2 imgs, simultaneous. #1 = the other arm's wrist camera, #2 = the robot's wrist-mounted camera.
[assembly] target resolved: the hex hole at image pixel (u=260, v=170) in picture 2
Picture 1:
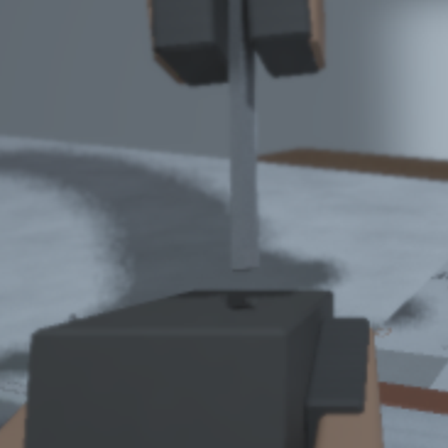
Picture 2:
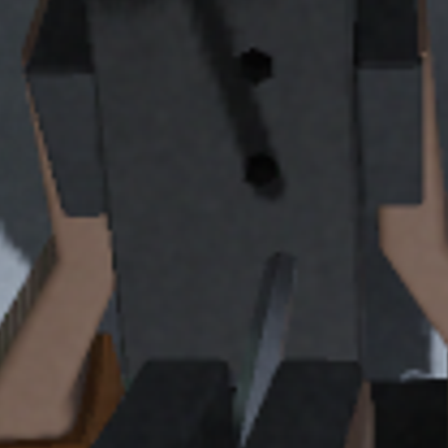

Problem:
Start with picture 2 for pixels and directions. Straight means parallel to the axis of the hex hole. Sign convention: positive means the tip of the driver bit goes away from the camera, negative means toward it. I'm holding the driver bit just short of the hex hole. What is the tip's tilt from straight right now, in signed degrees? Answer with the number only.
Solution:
-4
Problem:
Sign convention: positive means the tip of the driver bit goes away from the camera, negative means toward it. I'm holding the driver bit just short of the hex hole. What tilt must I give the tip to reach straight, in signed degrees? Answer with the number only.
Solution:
4
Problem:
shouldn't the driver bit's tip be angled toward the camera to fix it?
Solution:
no
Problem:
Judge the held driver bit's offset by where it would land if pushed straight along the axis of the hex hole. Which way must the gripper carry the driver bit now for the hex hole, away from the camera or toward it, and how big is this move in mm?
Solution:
Toward the camera, 7 mm.
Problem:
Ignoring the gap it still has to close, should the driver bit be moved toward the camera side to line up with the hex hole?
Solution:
Yes
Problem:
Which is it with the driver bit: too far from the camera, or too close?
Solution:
Too far from the camera, 7 mm.
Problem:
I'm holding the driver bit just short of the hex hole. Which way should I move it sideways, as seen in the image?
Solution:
Left.
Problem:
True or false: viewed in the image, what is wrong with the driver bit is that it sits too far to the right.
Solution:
True
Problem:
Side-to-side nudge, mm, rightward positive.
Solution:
-4 mm
